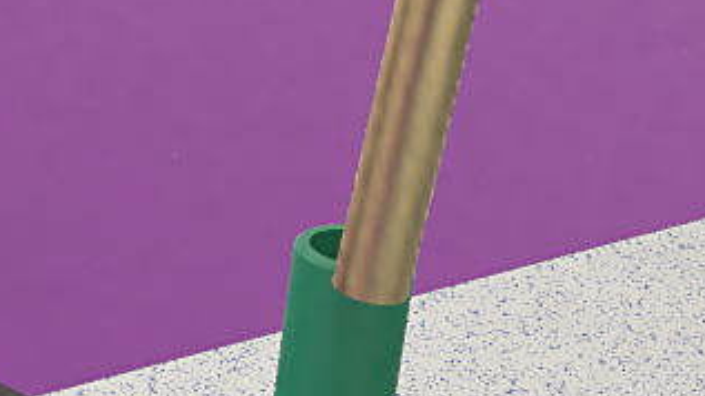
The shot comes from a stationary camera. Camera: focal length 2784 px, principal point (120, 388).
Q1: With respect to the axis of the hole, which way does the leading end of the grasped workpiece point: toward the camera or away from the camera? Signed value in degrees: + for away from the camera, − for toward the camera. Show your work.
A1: Leading end at (370, 288)
20 mm back along its center line: (421, 69)
If it were straight, that would be at (403, 68)
The difference has a component of 1.7 px away from the camera
At about 3.76 px/mm, that's 1.7 / 3.76 = 0.5 mm
Its top leans asin(0.5 / 20) = 1° that way, so its leading end points toward the camera
So: -1
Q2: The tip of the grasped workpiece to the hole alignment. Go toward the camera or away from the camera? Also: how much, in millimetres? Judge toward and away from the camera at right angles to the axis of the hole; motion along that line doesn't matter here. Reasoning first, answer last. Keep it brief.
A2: Leading end at (370, 288), hole at (356, 246)
Gap along the axis ≈ 0.4 mm
Pushed straight in, it lands at (369, 293)
Its miss has a component of 43.8 px toward the camera
Scale that way ≈ 4.32 px/mm
Offset = 43.8 / 4.32 = 10.1 mm
So: away, 10.1 mm
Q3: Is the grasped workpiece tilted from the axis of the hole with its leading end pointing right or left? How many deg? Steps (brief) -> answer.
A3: Leading end at (370, 288)
20 mm back along its center line: (421, 69)
If it were straight, that would be at (403, 68)
The difference has a component of 18.0 px right
At about 12.1 px/mm, that's 18.0 / 12.1 = 1.5 mm
Its top leans asin(1.5 / 20) = 4° that way, so its leading end points left
So: left, 4°
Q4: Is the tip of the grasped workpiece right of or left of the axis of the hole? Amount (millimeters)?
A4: right, 1.7 mm
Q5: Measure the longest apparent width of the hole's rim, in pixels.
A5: 95 px
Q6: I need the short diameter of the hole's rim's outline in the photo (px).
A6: 35 px
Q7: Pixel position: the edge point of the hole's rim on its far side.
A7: (358, 229)
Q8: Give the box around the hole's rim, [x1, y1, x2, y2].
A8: [309, 228, 403, 265]
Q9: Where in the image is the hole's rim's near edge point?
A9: (353, 264)
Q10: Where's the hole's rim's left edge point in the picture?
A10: (309, 240)
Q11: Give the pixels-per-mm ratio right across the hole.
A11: 11.2
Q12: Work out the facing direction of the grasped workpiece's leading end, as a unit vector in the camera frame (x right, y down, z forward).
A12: [-0.17, 0.89, 0.41]
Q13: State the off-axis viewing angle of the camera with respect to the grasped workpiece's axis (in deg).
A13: 69°
